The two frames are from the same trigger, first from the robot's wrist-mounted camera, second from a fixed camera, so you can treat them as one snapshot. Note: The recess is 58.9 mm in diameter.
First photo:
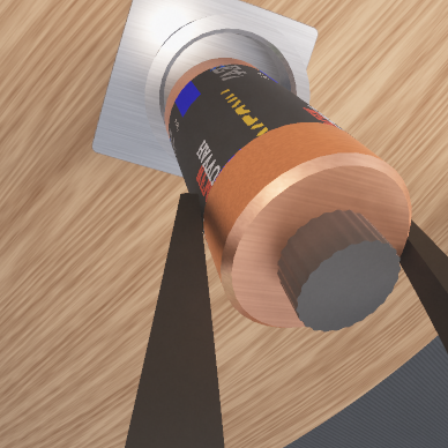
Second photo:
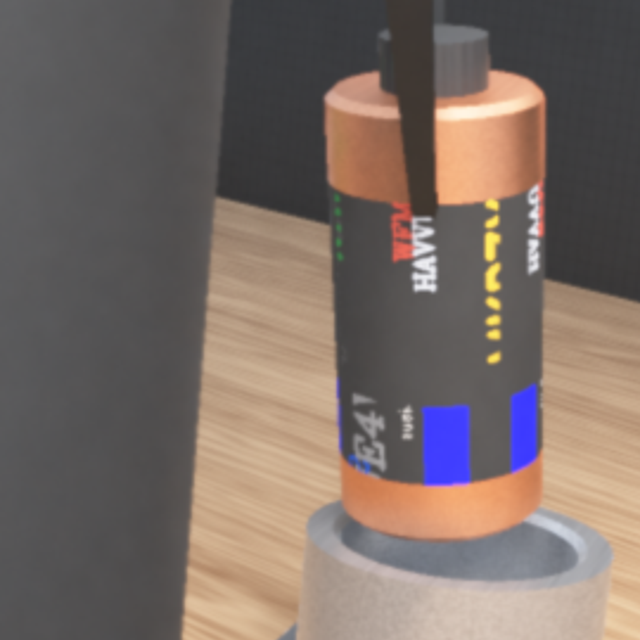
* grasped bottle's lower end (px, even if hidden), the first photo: (220, 112)
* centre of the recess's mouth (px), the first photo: (229, 98)
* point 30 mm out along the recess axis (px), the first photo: (239, 111)
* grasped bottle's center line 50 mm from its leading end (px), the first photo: (256, 160)
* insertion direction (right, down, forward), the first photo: [-0.02, -0.30, 0.95]
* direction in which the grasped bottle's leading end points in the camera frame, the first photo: [-0.15, -0.40, 0.90]
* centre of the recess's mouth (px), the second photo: (460, 536)
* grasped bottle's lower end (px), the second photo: (442, 501)
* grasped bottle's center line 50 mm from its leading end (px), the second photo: (438, 310)
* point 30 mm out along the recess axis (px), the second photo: (473, 419)
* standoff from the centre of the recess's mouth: 7 mm
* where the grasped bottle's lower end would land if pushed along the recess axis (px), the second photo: (439, 529)
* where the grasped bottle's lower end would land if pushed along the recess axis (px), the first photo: (219, 109)
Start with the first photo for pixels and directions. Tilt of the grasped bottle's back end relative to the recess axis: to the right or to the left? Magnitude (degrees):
right, 8°
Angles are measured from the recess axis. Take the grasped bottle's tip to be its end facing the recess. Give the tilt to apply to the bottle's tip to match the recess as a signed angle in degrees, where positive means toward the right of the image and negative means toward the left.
+8°
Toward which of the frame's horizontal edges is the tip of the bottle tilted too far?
Toward the top edge
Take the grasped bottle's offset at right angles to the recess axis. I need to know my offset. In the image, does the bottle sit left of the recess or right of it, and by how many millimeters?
Left of it, 5 mm
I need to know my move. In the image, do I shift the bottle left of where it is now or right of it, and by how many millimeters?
Right of it, 5 mm
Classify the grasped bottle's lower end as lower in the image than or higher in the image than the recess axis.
lower
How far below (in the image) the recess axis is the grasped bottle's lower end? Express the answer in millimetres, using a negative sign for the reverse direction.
5
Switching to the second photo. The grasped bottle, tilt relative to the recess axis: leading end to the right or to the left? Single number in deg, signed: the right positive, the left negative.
6
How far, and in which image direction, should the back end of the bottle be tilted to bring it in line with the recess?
6° to the right
